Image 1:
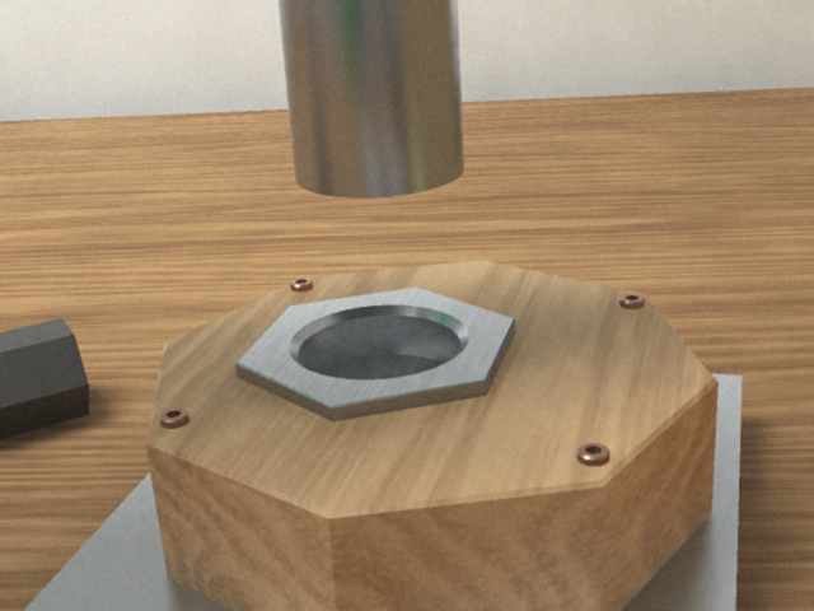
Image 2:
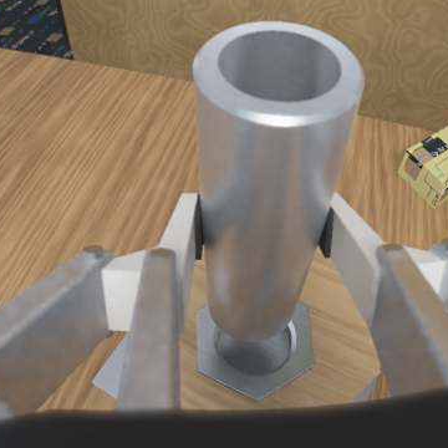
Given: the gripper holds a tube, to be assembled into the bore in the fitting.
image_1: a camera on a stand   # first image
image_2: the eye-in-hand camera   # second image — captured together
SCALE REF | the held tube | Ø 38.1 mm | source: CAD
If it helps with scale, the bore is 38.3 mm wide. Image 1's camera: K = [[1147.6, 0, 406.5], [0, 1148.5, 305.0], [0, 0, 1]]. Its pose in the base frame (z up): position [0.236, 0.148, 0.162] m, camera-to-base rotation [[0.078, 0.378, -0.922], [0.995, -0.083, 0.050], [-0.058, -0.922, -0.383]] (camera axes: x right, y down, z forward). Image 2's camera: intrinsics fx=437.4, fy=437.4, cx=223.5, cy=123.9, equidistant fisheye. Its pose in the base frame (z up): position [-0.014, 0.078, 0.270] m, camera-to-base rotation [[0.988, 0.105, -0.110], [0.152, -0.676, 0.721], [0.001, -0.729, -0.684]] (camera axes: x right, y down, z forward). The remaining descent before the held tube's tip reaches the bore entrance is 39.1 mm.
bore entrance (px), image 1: (378, 339)
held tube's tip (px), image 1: (379, 172)
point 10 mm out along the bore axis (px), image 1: (375, 300)
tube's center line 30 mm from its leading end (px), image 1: (370, 37)
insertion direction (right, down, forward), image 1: [0.06, 0.92, 0.38]
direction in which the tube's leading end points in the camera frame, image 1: [0.06, 0.92, 0.38]
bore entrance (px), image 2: (255, 337)
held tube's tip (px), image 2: (251, 301)
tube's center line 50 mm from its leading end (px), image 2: (259, 243)
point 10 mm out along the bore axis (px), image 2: (256, 331)
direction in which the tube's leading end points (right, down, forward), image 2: [0.00, 0.73, 0.68]
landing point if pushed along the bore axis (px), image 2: (247, 331)
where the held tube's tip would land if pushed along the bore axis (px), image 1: (390, 331)
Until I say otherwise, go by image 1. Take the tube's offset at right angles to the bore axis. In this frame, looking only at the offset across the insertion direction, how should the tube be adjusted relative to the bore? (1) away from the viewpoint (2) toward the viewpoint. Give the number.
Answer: 2
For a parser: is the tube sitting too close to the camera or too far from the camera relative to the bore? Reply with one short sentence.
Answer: It is too far from the camera.
